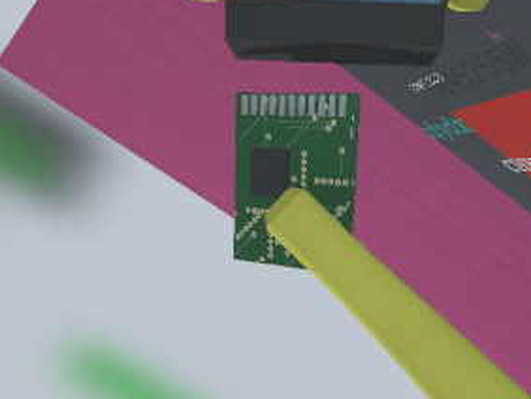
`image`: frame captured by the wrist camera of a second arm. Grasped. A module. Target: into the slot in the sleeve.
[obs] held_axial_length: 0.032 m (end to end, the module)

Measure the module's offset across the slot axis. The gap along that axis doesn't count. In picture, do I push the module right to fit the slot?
Yes
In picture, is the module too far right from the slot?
No
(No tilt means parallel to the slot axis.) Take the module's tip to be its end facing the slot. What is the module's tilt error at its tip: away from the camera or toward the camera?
The tip is off by 5° toward the camera.
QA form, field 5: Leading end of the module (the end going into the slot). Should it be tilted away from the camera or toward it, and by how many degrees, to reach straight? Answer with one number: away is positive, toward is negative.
5°
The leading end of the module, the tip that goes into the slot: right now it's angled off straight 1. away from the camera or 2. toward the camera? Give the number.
2
